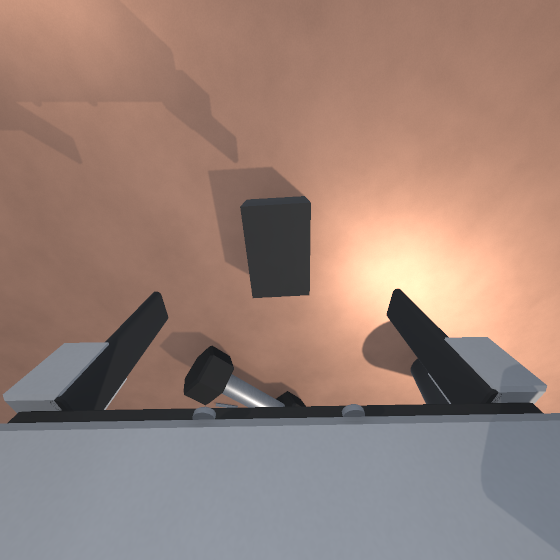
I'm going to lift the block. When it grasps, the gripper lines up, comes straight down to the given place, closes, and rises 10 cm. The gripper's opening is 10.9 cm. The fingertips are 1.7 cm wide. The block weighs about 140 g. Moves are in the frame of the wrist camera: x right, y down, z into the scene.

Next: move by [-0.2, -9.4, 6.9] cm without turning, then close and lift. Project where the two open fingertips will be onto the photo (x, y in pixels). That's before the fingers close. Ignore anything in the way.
[209, 178] and [343, 178]

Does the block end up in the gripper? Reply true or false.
false

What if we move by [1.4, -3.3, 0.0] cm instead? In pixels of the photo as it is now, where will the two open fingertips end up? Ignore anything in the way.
[194, 238] and [417, 236]

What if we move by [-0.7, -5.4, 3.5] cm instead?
[183, 215] and [350, 214]
